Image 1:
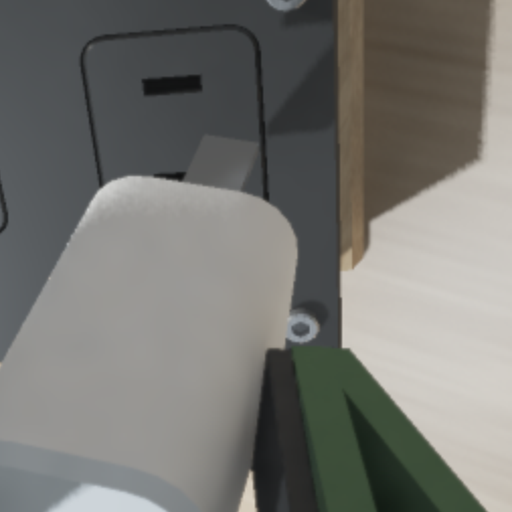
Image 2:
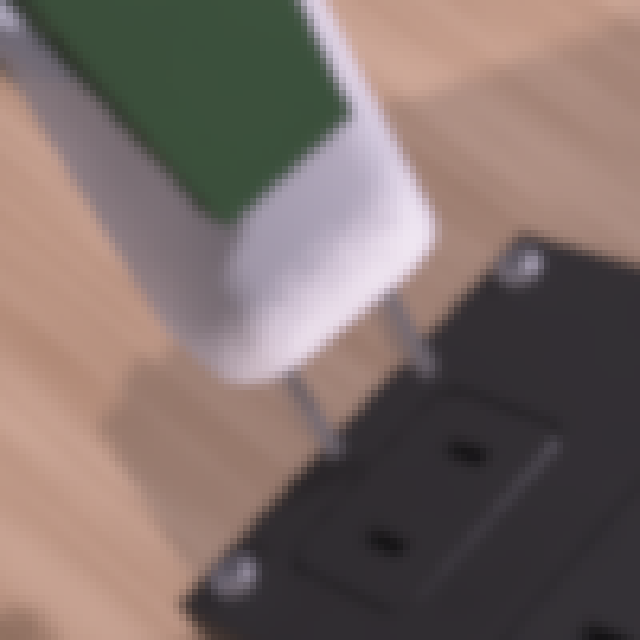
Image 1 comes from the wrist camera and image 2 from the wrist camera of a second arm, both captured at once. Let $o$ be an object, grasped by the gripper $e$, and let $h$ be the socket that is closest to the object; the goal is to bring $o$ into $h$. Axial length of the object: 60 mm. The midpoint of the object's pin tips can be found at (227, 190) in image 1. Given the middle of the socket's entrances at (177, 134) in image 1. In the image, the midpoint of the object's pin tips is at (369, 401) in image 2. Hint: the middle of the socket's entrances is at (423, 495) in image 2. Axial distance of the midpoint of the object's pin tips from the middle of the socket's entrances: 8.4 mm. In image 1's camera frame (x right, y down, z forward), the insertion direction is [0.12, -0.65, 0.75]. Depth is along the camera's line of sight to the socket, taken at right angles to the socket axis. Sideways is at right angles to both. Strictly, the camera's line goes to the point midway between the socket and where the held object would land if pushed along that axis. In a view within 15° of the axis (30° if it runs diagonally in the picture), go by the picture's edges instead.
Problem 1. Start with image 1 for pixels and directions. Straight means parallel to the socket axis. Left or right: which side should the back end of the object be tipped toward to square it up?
Right
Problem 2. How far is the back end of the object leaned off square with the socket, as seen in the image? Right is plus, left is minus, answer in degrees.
-9°
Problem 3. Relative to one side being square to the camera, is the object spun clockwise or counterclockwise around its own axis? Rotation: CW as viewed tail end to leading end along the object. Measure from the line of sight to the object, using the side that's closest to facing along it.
counterclockwise
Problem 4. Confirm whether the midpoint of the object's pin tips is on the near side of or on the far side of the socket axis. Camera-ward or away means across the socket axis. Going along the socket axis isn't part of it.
far side
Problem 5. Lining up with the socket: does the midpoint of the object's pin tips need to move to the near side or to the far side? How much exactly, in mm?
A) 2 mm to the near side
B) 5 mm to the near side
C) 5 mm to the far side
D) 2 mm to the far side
A
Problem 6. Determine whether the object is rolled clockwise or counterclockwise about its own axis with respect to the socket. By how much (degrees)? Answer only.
9° clockwise
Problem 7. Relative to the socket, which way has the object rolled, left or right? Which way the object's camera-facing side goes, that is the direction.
right
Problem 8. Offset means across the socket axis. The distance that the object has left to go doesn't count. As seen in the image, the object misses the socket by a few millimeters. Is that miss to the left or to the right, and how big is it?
To the right, 7 mm
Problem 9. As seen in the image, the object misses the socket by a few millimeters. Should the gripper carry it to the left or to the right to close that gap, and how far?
To the left, 7 mm
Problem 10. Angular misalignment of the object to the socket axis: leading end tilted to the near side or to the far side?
near side
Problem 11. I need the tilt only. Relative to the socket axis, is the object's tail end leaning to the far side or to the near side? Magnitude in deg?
3° to the far side
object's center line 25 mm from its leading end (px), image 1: (175, 318)
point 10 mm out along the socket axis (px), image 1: (170, 174)
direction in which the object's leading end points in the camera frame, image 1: [0.28, -0.65, 0.70]
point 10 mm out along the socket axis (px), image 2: (375, 429)
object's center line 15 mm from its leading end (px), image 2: (313, 302)
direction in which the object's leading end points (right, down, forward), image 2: [0.25, 0.68, 0.69]
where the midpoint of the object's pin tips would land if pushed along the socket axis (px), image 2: (408, 457)
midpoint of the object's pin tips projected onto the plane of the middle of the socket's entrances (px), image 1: (230, 155)
